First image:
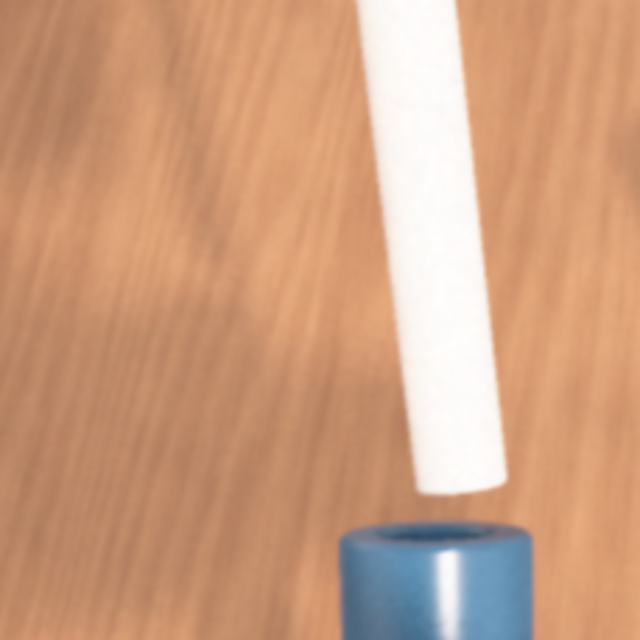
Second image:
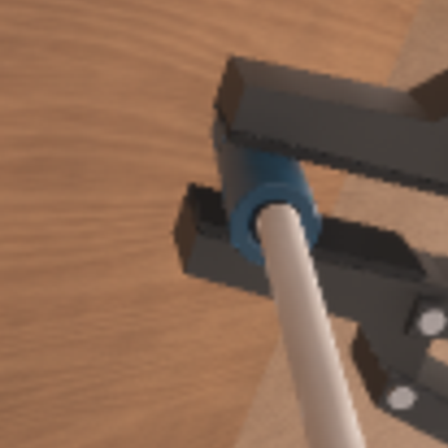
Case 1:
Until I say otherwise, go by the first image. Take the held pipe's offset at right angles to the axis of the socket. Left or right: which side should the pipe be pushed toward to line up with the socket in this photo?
left

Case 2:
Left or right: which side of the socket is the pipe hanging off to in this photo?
right

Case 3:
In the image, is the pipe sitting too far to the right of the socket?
Yes

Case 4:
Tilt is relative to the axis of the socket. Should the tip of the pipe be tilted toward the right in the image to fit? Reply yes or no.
no

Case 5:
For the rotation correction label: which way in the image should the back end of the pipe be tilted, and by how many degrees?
Right, 6°

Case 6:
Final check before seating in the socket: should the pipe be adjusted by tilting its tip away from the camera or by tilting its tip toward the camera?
It should be adjusted by tilting its tip 3° toward the camera.

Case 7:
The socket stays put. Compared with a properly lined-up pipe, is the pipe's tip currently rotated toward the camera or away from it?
The tip is rotated 3° away from the camera.
